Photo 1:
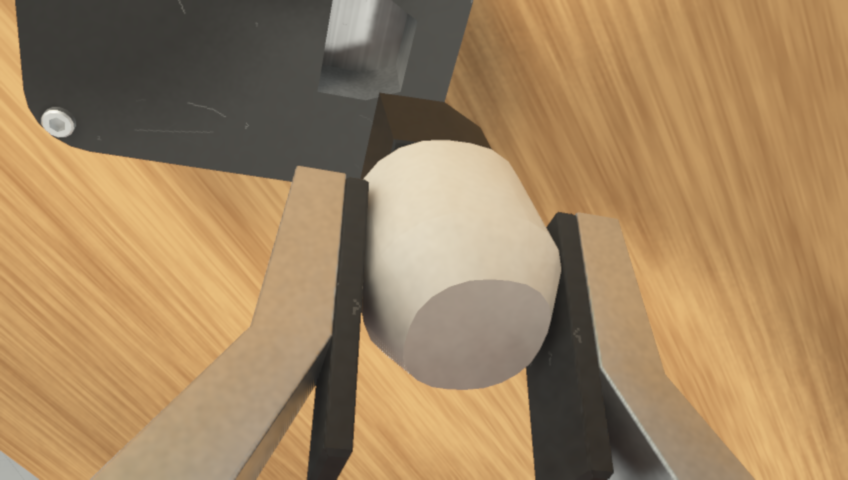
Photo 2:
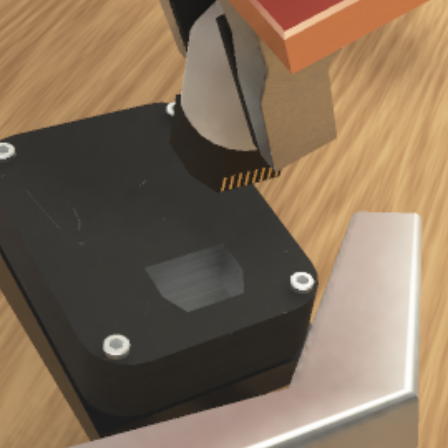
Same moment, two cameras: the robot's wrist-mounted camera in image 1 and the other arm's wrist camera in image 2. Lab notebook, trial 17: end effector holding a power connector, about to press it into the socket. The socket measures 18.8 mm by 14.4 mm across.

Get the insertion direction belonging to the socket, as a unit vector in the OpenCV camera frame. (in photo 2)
[-0.19, 0.64, 0.74]
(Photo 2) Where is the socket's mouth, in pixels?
(200, 278)
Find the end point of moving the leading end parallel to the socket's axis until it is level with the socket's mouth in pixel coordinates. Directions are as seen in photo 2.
(214, 293)
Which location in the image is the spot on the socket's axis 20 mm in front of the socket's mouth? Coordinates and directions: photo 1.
(372, 101)
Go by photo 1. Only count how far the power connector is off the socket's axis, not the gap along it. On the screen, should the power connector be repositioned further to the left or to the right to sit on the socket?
It should be repositioned further to the left.
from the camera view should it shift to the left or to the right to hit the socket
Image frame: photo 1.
to the left
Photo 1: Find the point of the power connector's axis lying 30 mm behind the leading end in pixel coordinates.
(471, 321)
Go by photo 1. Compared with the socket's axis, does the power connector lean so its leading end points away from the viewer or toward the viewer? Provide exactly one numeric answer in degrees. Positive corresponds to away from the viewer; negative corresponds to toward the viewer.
-0.5
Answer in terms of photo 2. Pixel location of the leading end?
(231, 158)
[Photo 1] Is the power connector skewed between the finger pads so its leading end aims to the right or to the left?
Left
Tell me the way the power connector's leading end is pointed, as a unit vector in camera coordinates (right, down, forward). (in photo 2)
[-0.25, 0.59, 0.77]
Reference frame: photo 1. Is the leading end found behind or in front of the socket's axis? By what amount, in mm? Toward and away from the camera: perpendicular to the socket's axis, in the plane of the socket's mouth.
Behind, 0.8 mm
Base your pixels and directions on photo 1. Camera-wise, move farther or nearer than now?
Nearer
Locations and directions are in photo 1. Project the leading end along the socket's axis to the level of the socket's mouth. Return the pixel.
(396, 50)
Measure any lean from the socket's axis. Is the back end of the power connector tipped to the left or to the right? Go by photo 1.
right
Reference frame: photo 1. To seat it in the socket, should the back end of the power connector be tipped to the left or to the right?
left
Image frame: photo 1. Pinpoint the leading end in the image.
(416, 163)
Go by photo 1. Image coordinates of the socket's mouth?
(367, 49)
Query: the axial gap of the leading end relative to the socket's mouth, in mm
37.6 mm
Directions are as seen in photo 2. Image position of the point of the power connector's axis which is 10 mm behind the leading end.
(239, 119)
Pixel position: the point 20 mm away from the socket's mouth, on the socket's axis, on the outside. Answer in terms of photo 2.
(207, 211)
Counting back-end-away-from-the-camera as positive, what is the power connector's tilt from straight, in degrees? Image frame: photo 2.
-3.5 degrees
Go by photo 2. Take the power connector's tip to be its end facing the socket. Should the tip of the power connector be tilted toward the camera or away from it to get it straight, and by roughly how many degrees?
Toward the camera, 3.5°
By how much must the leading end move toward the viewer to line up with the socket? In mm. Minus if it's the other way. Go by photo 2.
-3.7
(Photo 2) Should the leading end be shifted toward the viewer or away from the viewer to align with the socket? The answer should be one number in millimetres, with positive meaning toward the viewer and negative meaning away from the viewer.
-3.7
